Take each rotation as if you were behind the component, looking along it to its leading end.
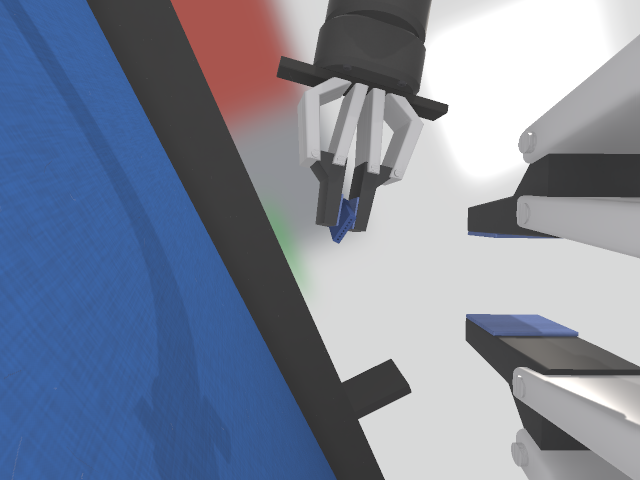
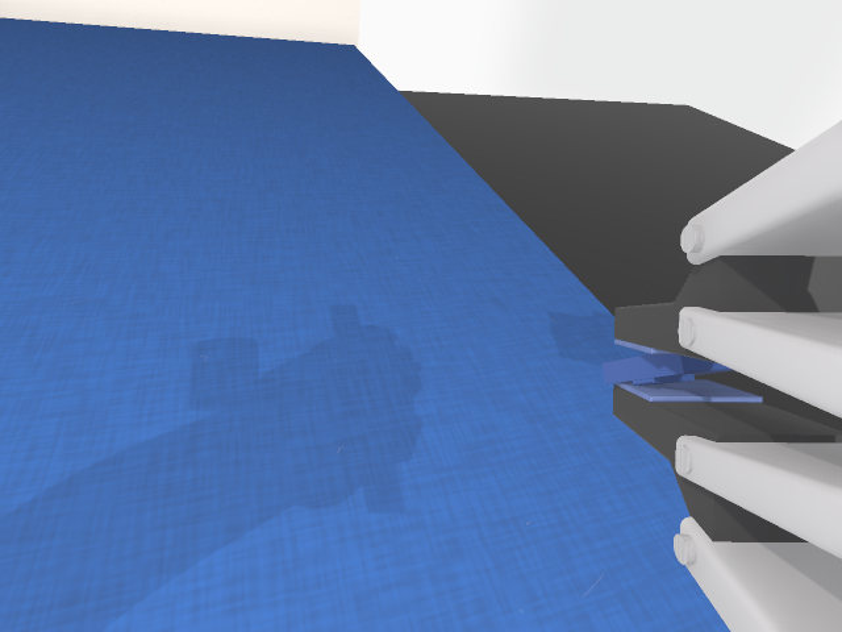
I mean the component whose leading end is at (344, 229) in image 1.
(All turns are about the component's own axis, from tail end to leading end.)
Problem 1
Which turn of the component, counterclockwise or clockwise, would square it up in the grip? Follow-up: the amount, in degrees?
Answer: clockwise, 16°
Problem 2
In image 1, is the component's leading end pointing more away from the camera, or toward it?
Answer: toward
